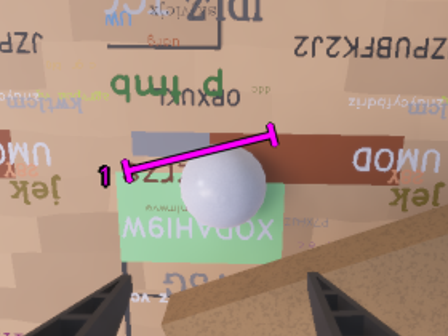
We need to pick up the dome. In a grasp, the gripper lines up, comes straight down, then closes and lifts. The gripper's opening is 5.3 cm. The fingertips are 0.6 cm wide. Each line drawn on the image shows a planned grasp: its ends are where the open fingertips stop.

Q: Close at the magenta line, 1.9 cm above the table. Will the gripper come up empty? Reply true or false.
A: true
